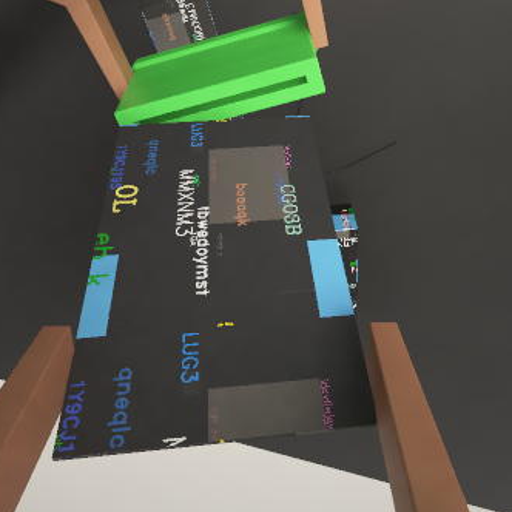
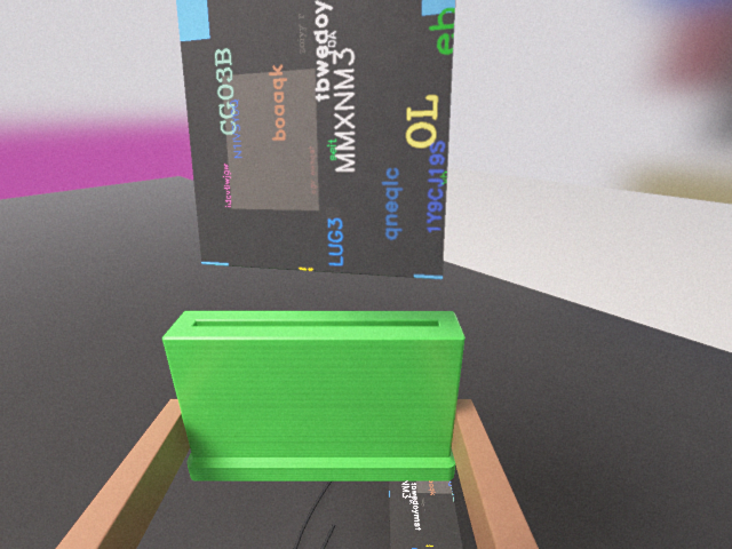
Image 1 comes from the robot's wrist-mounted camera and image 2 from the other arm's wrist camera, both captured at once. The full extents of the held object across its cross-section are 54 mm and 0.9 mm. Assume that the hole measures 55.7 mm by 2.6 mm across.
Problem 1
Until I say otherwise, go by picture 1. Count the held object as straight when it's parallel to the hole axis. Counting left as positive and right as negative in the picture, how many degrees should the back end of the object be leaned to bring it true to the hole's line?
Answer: 5°
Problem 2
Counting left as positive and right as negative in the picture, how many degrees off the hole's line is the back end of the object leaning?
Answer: -5°
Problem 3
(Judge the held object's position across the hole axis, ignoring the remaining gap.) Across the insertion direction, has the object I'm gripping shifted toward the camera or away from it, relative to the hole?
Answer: It has shifted toward the camera.
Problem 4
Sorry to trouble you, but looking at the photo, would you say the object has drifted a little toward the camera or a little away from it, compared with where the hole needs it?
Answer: toward
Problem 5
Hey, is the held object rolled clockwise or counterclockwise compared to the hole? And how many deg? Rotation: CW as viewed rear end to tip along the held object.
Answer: Clockwise, 15°
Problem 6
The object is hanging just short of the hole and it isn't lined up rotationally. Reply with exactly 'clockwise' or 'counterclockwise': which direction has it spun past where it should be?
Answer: clockwise
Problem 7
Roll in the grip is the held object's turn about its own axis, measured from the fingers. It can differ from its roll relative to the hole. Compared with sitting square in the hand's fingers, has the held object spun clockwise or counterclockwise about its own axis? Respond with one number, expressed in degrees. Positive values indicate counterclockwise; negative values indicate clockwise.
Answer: -1
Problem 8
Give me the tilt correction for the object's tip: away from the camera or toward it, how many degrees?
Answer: Away from the camera, 10°
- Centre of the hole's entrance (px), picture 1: (219, 103)
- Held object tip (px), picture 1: (216, 121)
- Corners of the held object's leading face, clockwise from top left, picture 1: (124, 124), (304, 115), (304, 117), (125, 126)
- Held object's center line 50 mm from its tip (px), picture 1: (218, 264)
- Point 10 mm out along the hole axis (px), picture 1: (217, 118)
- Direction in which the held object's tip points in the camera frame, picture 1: [-0.10, -0.66, 0.75]
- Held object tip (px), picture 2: (312, 271)
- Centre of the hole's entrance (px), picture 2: (316, 323)
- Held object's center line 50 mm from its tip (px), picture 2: (304, 2)
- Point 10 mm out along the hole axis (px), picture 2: (314, 283)
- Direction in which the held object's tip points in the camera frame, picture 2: [0.00, 0.97, 0.23]
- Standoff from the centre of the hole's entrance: 13 mm
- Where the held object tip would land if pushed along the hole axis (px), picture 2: (316, 325)
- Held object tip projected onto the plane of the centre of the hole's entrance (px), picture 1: (218, 100)
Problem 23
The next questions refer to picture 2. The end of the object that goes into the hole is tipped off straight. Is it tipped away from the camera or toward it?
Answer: toward
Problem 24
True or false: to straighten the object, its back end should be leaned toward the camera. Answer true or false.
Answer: true
